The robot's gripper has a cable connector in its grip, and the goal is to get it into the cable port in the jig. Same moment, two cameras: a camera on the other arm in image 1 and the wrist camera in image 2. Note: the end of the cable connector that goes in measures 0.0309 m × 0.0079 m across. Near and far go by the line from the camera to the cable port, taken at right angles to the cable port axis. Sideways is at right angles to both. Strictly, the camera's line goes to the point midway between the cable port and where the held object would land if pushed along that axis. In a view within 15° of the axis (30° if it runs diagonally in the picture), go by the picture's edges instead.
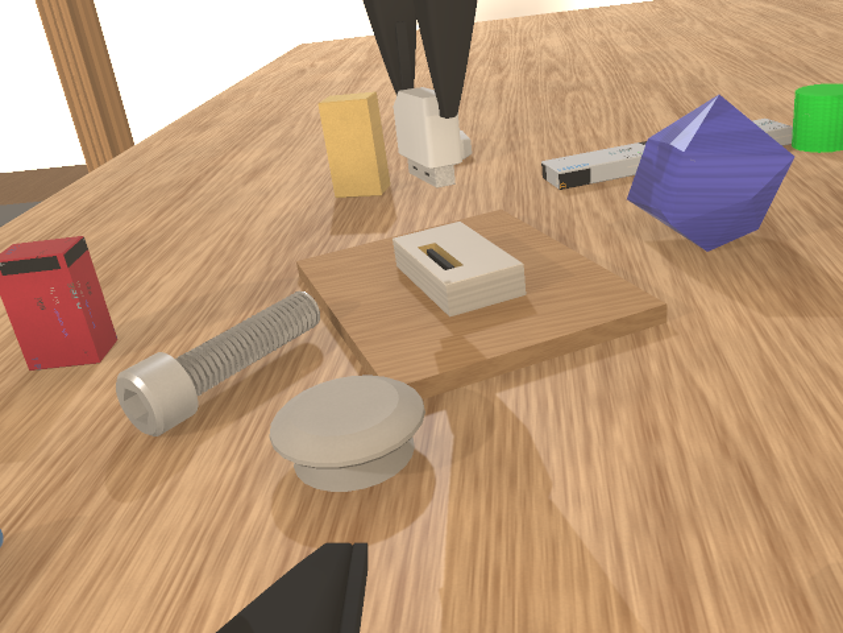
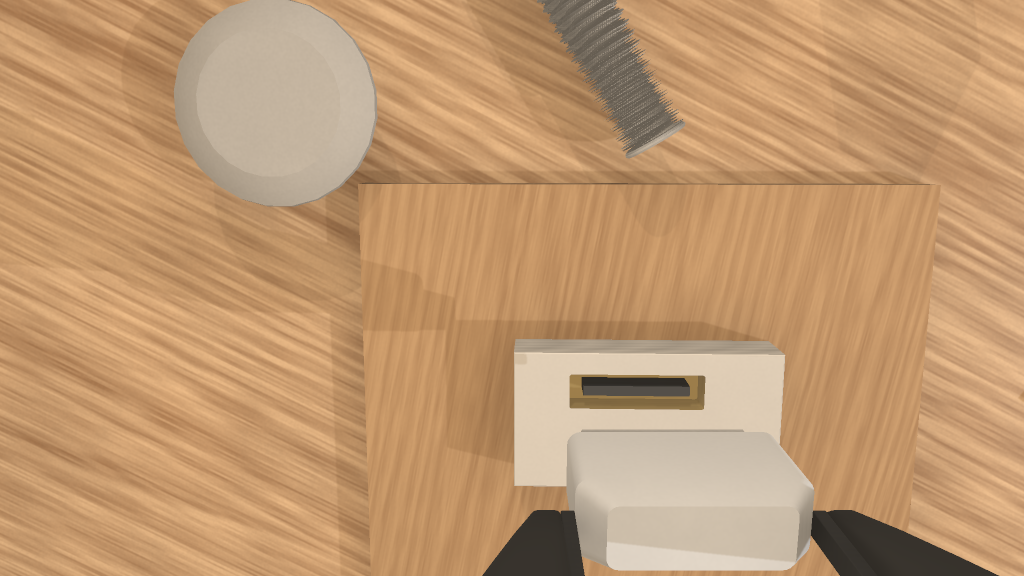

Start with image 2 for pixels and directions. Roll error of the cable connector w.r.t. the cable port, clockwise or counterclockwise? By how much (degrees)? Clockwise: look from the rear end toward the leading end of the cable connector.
0.0°

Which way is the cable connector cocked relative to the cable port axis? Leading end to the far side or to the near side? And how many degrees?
near side, 2.7°

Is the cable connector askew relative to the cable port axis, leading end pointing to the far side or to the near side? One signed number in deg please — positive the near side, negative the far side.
2.7

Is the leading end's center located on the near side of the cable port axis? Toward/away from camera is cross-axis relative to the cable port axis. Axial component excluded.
no

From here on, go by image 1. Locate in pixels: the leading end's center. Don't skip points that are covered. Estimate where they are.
(431,178)

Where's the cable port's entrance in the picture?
(439,255)

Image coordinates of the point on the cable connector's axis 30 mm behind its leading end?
(423,101)

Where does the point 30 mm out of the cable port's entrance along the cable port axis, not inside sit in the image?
(430,185)

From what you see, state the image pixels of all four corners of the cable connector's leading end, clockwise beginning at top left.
(408,173), (426,169), (455,184), (436,188)

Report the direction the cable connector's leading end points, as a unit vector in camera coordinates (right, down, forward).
[0.10, 0.92, 0.39]

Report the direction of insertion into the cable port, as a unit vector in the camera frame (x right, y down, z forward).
[0.13, 0.90, 0.43]

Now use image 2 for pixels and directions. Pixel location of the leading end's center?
(661,448)

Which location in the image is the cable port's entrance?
(636,392)

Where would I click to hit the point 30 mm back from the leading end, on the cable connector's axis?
(697,527)

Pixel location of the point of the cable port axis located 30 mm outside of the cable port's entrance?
(656,438)

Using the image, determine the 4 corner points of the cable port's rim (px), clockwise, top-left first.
(569,374), (705,375), (704,410), (569,408)

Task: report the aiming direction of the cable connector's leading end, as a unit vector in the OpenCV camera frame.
[0.00, -0.21, 0.98]

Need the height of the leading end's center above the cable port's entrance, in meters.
0.0325 m

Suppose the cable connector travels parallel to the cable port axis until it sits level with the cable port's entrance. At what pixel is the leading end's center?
(639,396)

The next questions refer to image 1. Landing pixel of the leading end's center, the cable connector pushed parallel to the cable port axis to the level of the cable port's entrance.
(441,254)
